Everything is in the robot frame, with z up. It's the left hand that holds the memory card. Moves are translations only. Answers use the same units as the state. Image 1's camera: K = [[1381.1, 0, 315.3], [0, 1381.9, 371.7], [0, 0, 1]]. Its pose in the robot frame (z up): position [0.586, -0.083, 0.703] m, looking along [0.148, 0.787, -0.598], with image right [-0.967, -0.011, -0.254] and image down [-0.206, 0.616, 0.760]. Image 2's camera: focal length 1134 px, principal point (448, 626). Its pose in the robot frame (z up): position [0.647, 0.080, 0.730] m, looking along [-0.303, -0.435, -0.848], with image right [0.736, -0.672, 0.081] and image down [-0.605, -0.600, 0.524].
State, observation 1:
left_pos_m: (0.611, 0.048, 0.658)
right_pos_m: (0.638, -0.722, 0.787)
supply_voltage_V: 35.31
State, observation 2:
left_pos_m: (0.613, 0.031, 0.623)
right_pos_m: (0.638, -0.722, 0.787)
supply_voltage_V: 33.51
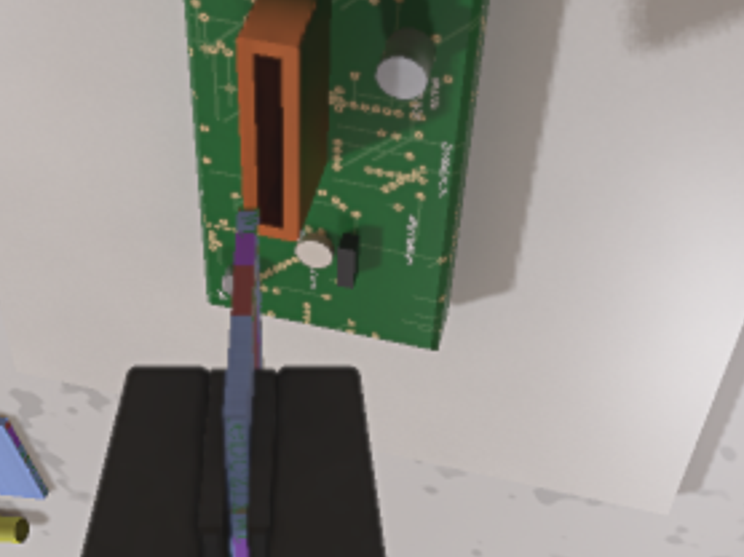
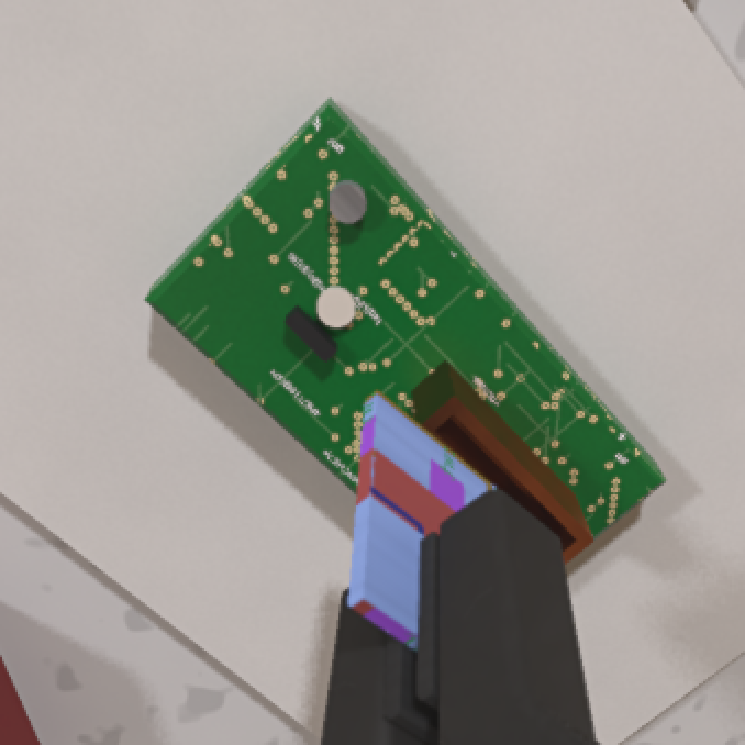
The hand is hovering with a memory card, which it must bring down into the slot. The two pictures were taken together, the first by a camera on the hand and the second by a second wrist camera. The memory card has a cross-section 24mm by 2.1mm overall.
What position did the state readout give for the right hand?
(0.638, -0.722, 0.787)
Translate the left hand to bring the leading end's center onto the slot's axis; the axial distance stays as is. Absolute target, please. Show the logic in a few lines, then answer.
Now at (0.613, 0.031, 0.623)
Move by (0.001, -0.013, 0.000)
x: 0.613 + 0.001 = 0.614
y: 0.031 - 0.013 = 0.018
z: 0.623 + 0.000 = 0.623
Answer: (0.614, 0.018, 0.623)
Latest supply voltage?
33.51 V
